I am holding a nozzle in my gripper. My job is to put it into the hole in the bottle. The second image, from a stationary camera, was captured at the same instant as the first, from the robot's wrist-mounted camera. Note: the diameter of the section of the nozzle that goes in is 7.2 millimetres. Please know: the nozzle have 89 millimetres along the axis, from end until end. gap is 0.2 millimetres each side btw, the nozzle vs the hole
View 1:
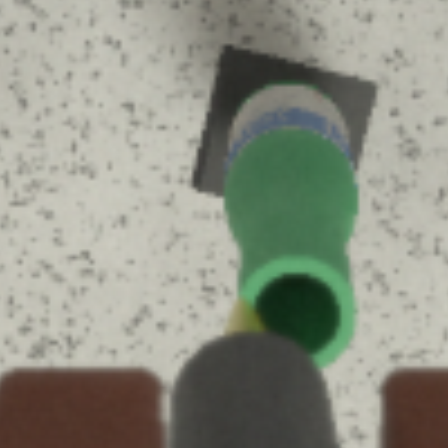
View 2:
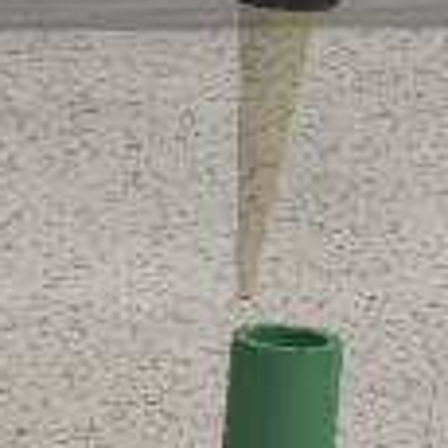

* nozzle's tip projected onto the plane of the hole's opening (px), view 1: [242, 295]
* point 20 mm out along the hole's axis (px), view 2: [306, 125]
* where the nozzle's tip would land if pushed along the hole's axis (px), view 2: [239, 339]
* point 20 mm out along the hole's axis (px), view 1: [299, 378]
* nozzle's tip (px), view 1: [241, 306]
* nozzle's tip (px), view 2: [243, 297]
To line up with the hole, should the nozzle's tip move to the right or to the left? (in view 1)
right
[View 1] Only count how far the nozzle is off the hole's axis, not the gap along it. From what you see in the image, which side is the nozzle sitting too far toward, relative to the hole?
The left
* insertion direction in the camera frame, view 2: [-0.08, 0.97, 0.22]
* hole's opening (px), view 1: [296, 315]
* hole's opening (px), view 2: [288, 337]
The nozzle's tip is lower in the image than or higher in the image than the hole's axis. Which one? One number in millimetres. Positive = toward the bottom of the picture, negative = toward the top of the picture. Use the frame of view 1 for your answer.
-1.8
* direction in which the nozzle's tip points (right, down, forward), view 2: [-0.12, 0.97, 0.21]
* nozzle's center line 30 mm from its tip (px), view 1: [250, 413]
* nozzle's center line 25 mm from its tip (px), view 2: [276, 29]
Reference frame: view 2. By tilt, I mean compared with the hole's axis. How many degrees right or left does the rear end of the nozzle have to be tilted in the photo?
2° left.
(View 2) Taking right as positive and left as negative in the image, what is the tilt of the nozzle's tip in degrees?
-2°
